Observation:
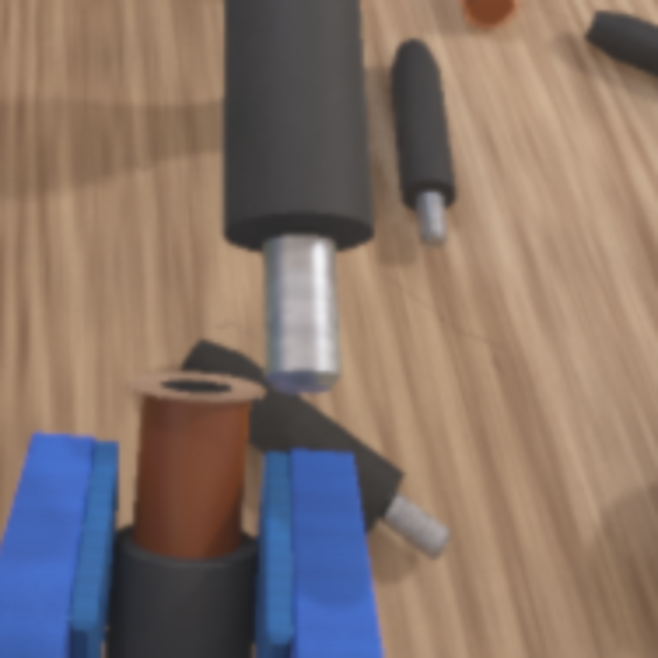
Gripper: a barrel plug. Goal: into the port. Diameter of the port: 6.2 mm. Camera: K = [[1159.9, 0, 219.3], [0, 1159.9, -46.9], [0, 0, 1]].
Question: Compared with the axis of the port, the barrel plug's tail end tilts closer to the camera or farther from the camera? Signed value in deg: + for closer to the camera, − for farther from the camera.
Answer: -20
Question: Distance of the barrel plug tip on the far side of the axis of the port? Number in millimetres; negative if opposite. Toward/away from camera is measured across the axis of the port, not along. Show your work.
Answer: Tip at (303, 389), port at (196, 386)
Gap along the axis ≈ 3.4 mm
Pushed straight in, it lands at (300, 439)
Its miss has a component of 44.6 px closer to the camera
Scale that way ≈ 2.76 px/mm
Offset = 44.6 / 2.76 = 16.2 mm
=> -16.2
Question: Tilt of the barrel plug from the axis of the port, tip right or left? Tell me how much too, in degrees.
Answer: 4 deg right
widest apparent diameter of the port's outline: 73 px
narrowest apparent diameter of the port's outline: 14 px
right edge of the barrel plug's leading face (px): (330, 389)
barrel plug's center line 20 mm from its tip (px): (295, 122)
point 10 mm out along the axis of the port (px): (204, 264)
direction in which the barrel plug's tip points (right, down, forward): [0.00, 0.87, -0.50]
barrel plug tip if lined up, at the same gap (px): (199, 345)
